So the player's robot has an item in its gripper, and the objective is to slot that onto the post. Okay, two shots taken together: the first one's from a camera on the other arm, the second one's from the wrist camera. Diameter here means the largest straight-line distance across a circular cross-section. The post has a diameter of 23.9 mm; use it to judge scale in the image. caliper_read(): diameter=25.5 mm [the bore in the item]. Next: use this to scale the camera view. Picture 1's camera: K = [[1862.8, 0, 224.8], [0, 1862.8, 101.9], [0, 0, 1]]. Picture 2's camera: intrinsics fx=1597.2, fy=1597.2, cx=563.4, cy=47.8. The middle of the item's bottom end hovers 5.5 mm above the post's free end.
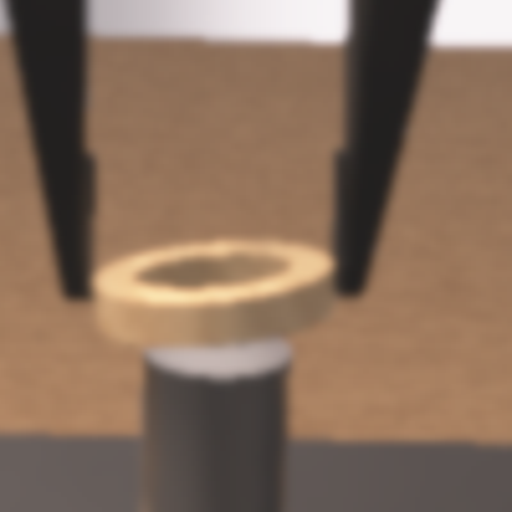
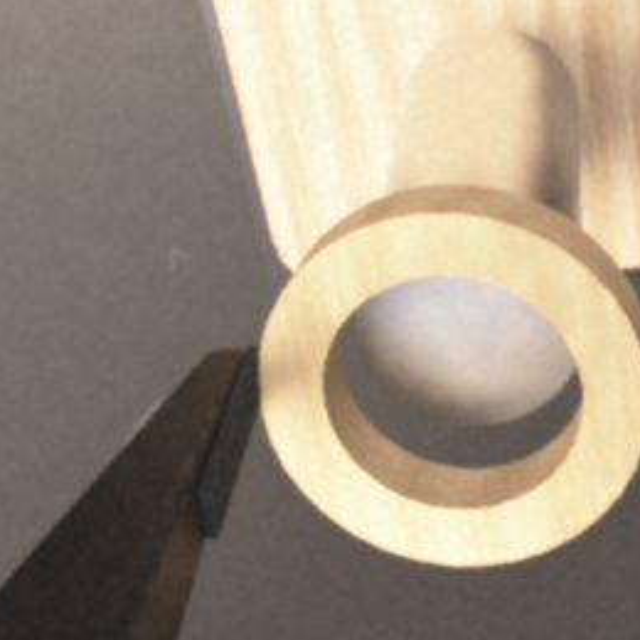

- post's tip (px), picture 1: [217, 348]
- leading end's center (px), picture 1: [216, 315]
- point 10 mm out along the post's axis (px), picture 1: [218, 289]
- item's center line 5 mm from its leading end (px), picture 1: [213, 285]
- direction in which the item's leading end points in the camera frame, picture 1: [0.08, 0.99, 0.14]
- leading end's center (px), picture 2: [463, 358]
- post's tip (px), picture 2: [469, 330]
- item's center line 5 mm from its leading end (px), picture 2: [456, 383]
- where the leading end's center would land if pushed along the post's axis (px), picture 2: [467, 328]
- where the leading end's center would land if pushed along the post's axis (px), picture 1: [215, 348]

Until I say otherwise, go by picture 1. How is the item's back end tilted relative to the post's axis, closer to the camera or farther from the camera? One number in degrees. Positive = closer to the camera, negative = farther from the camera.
-4.0

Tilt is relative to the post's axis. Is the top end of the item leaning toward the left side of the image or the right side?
Left side

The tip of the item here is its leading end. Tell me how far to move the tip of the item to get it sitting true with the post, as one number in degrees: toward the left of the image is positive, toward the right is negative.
6.0°

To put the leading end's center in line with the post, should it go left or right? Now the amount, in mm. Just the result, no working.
0 mm

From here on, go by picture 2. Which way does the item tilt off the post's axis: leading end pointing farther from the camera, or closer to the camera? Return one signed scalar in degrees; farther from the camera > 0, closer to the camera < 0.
4.2

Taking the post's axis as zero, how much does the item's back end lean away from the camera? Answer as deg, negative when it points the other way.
-4.2
